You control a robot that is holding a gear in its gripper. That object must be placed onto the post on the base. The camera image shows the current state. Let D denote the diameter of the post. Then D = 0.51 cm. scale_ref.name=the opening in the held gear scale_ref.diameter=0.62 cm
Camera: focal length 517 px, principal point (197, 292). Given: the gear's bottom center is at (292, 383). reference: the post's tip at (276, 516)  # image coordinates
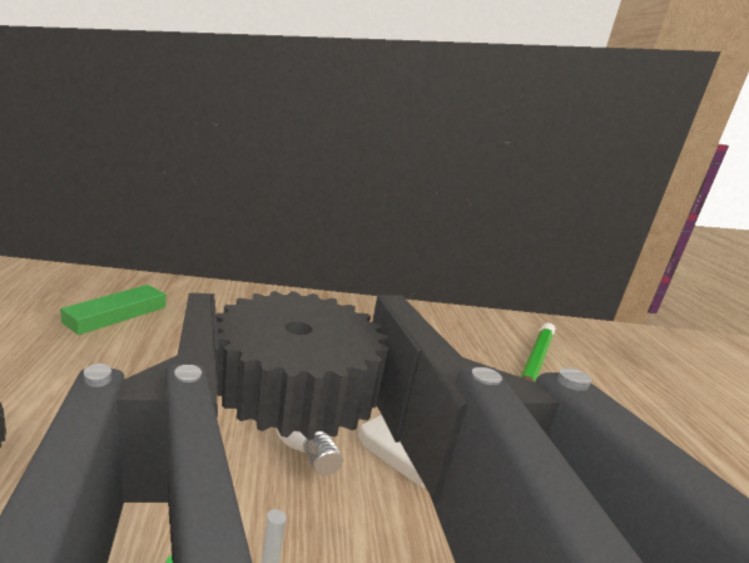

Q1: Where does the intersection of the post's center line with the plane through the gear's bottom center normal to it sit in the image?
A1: (295, 382)

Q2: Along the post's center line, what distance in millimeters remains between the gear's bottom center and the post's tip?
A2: 42.9 mm

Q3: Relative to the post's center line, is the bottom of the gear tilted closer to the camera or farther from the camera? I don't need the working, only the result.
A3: Farther

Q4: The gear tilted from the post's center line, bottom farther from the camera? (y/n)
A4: Yes

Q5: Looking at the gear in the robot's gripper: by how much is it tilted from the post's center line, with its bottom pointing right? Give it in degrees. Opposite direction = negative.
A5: 1

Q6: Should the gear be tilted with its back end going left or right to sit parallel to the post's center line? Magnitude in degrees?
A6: 1 degree right

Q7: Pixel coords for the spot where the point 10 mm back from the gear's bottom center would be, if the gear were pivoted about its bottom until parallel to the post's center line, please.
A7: (297, 346)

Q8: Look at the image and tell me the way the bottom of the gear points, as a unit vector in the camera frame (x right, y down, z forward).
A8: [-0.02, 0.90, 0.43]

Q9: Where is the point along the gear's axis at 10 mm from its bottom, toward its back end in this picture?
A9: (296, 347)

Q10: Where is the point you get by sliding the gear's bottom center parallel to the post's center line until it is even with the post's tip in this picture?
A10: (274, 517)

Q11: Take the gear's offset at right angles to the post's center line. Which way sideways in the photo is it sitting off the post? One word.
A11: left

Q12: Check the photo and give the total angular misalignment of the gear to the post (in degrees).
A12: 3
